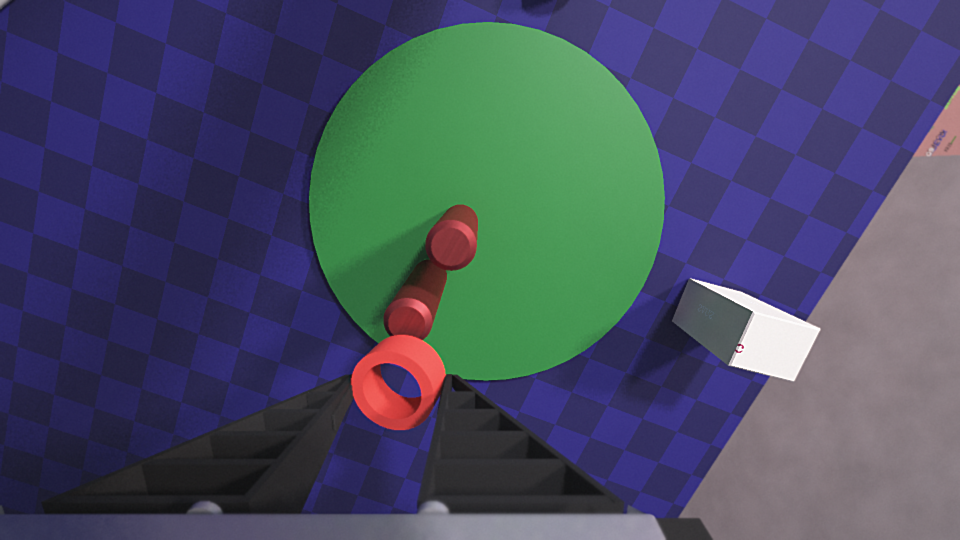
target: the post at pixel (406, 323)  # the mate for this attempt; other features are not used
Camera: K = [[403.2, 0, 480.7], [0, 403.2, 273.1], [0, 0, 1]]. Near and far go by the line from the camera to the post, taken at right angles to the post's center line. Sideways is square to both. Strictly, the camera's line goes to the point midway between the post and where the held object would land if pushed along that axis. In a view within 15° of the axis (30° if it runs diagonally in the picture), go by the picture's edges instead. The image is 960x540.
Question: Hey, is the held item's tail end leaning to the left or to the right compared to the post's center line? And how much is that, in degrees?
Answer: Left, 11°
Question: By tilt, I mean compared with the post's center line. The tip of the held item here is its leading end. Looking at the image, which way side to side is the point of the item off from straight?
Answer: Right
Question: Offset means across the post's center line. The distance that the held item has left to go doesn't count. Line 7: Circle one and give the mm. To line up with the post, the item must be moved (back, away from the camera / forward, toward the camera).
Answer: Forward, toward the camera, 13.7 mm
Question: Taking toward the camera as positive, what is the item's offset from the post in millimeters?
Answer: -13.7 mm
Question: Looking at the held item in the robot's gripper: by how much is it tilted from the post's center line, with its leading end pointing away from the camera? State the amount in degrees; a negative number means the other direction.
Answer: -5
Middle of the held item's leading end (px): x=407, y=372
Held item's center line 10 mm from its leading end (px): x=393, y=389
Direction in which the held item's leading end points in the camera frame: [0.21, -0.25, 0.95]
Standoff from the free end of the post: 2.7 mm
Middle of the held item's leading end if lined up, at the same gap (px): x=405, y=327
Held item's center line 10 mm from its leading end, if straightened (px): x=400, y=389
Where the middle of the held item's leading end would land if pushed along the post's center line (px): x=408, y=368
